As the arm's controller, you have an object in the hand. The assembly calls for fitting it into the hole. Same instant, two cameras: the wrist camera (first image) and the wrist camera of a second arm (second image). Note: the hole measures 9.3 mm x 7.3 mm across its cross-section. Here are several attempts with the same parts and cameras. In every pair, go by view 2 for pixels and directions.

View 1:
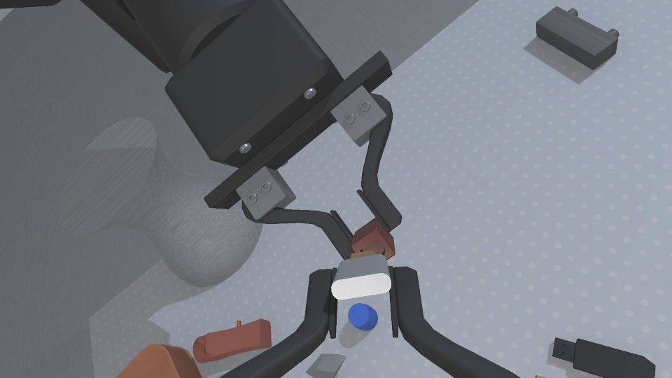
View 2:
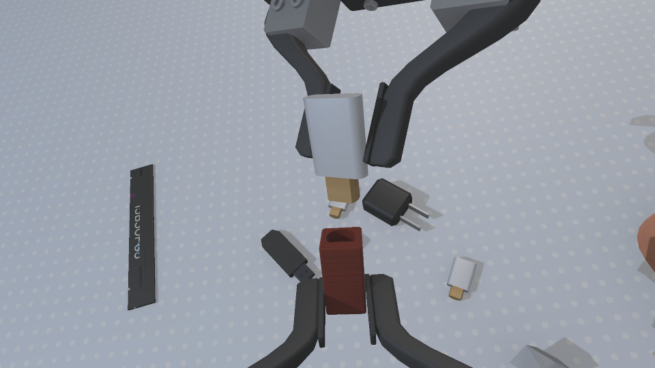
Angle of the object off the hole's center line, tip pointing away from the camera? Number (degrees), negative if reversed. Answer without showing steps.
0

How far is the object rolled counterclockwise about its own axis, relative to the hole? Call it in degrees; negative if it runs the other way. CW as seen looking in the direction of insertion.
-26
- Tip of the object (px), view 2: [344, 198]

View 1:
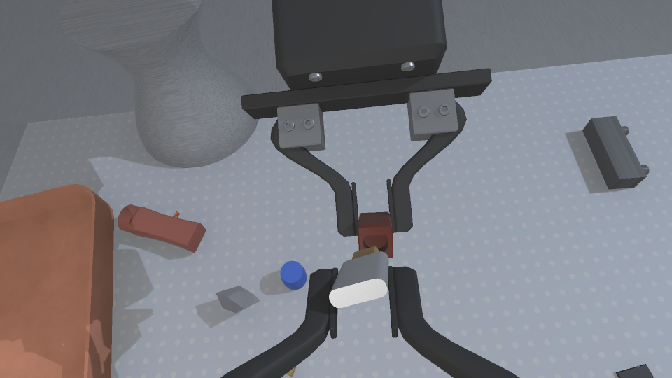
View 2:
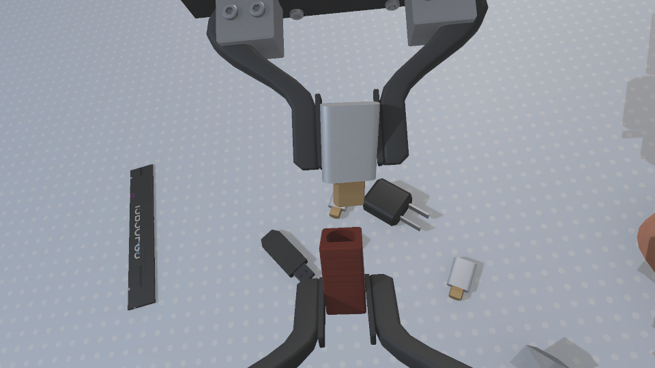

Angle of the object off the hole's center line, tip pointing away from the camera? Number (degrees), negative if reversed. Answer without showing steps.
-2

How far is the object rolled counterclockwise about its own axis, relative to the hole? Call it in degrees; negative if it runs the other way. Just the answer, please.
+16
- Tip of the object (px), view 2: [348, 202]

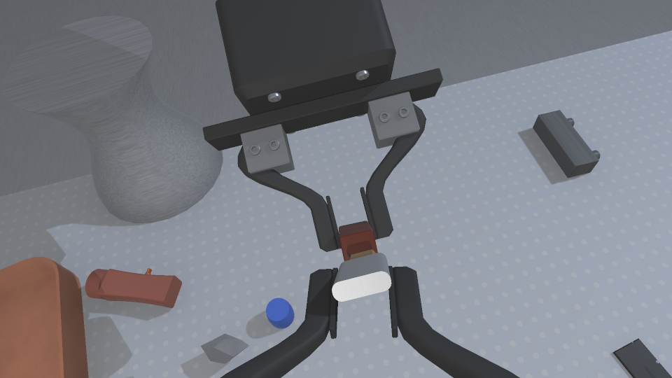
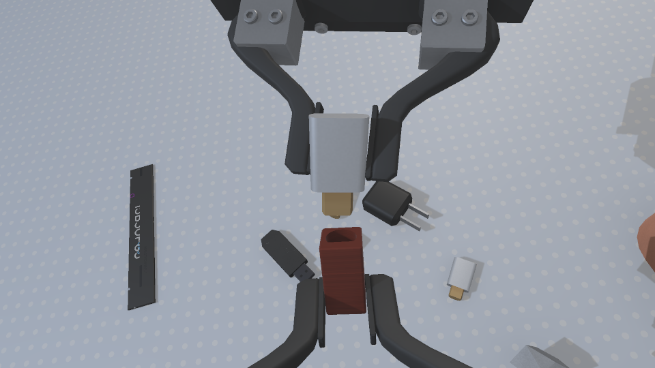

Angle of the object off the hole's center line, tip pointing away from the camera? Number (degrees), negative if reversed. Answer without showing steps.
0

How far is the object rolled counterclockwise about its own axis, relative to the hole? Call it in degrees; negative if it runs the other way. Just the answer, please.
+4
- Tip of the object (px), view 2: [337, 211]

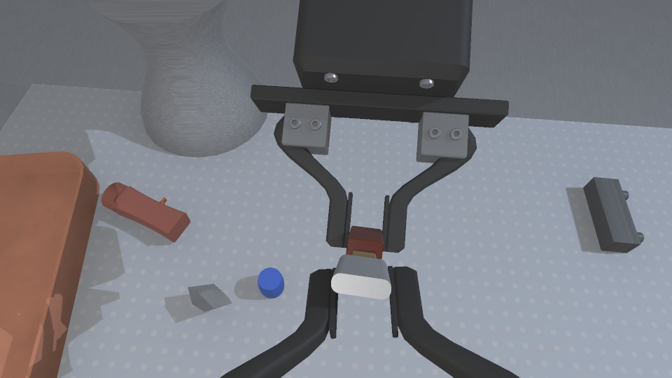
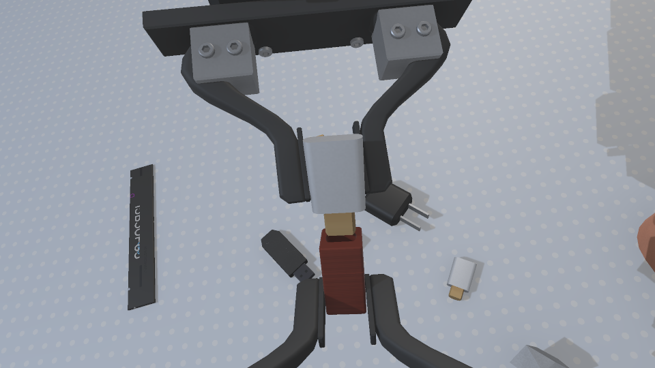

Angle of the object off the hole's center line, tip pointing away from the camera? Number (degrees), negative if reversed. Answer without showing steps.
0

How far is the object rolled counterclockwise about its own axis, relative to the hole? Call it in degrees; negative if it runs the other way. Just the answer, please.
0
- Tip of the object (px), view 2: [340, 231]

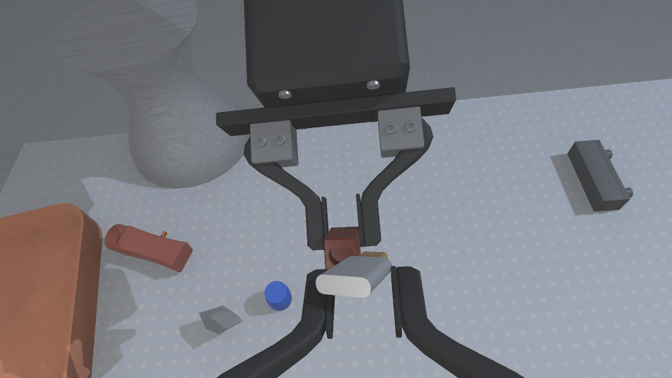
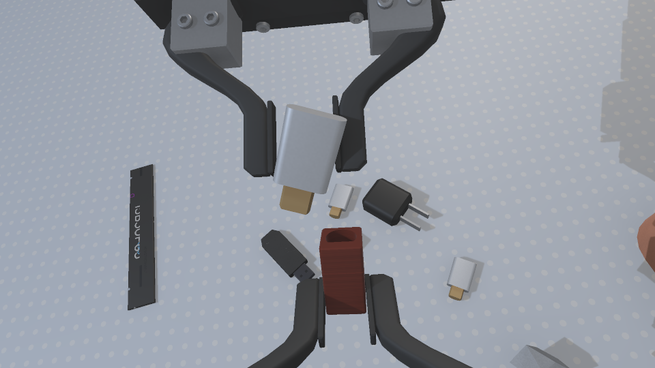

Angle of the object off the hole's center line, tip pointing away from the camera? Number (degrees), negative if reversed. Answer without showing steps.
+3

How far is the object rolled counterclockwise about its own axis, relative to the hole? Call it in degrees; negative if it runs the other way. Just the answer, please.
0
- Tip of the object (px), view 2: [294, 208]
